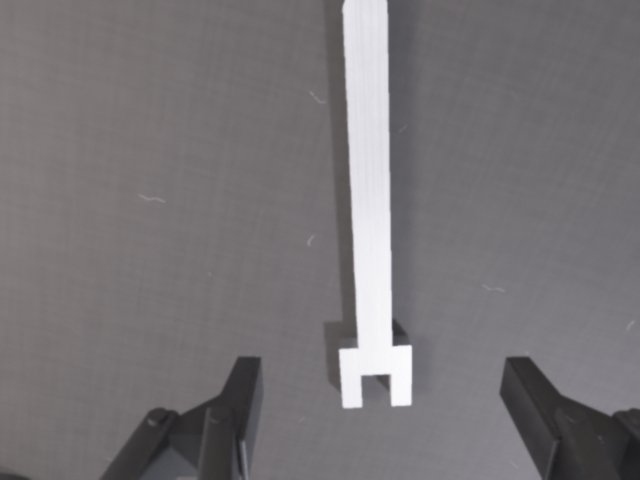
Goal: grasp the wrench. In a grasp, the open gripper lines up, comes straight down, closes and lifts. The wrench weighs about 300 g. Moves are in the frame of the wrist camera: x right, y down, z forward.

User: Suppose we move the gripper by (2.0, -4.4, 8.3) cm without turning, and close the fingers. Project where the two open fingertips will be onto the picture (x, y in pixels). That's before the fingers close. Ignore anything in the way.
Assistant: (324, 234) and (474, 234)

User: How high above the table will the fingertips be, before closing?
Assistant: 0.3 cm

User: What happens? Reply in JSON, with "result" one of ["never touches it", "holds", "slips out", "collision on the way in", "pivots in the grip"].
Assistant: {"result": "holds"}

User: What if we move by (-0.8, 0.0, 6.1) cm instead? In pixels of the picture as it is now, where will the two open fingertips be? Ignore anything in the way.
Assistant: (262, 334) and (428, 334)

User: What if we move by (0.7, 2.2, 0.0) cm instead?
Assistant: (287, 447) and (526, 448)

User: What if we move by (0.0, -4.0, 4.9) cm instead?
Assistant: (277, 242) and (454, 241)
